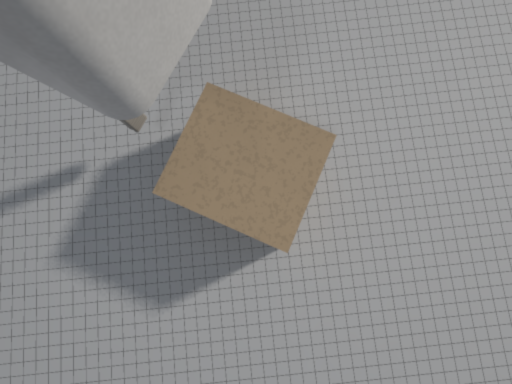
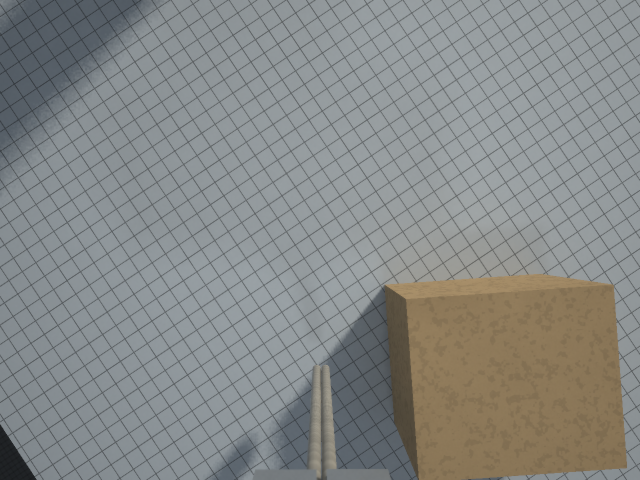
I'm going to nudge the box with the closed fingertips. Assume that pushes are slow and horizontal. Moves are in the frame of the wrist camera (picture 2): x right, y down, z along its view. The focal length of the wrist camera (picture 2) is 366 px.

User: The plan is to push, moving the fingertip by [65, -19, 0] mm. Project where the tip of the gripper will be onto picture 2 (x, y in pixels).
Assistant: [471, 334]

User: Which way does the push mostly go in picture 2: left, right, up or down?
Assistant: right

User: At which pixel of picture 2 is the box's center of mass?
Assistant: [488, 363]

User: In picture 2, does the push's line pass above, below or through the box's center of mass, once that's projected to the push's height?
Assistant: Above it

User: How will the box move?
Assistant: It slides, and turns clockwise by about 15° (seen from above).

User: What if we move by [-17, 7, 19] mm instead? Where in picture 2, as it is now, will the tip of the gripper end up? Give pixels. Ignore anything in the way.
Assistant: [286, 377]

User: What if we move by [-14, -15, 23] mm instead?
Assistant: [293, 330]

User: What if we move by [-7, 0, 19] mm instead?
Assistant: [306, 363]

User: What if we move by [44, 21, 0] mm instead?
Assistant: [423, 426]

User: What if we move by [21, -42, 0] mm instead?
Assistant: [370, 281]

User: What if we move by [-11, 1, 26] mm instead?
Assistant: [299, 361]
